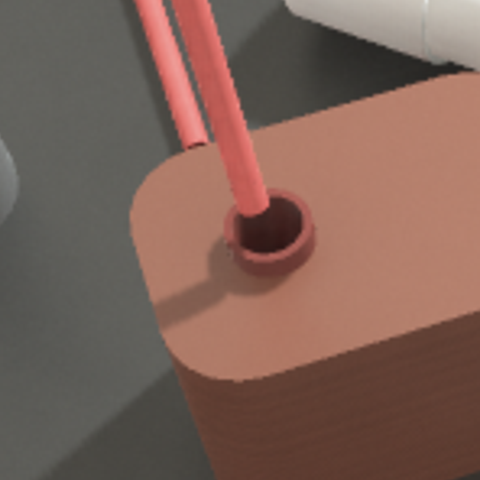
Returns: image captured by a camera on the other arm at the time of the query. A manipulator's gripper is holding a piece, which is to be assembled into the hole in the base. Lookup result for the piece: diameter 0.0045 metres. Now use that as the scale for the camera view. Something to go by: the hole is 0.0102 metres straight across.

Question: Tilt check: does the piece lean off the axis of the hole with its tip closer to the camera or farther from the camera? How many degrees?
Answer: Closer, 20 deg
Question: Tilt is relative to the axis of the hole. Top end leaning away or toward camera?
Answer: away
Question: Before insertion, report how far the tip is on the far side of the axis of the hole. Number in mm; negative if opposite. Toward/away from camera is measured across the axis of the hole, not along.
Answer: -0.5
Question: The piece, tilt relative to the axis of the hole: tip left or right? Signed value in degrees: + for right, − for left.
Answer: 1
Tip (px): (253, 206)
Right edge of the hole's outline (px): (302, 215)
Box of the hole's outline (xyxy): [232, 195, 303, 254]
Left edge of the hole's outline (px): (232, 233)
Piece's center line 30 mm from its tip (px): (195, 21)
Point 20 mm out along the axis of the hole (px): (244, 138)
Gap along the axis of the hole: 5.7 mm
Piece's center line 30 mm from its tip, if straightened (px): (214, 68)
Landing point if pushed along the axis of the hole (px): (259, 229)
